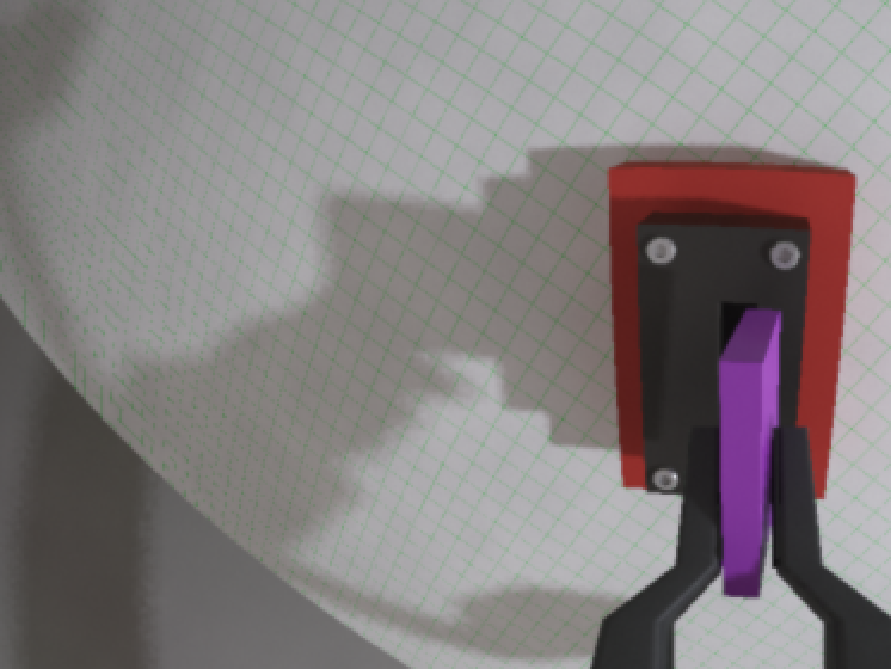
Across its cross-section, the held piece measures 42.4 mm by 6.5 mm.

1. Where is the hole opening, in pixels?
(735, 393)
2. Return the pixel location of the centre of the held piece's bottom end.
(761, 409)
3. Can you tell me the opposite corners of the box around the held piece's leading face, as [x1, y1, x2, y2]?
[745, 309, 779, 500]
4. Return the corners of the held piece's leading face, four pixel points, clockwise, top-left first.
(747, 309), (779, 310), (775, 500), (745, 498)
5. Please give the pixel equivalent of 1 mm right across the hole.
4.2
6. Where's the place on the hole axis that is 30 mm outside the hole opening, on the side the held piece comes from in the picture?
(725, 457)
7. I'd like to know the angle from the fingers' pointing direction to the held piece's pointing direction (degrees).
48.9 degrees
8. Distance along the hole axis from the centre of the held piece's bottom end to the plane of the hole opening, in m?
0.018 m
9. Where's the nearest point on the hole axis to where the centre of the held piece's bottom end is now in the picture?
(729, 429)
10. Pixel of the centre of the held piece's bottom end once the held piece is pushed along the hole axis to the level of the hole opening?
(764, 375)
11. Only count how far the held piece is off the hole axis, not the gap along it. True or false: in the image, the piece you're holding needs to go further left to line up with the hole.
True
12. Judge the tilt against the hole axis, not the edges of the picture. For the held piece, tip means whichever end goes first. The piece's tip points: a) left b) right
b
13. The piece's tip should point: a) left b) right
a
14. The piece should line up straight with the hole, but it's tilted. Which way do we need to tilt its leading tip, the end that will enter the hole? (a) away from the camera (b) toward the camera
b
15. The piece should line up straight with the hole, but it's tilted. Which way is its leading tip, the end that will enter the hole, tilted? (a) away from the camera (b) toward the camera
a
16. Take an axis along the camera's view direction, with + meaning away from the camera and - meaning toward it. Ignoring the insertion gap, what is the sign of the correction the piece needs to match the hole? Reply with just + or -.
+
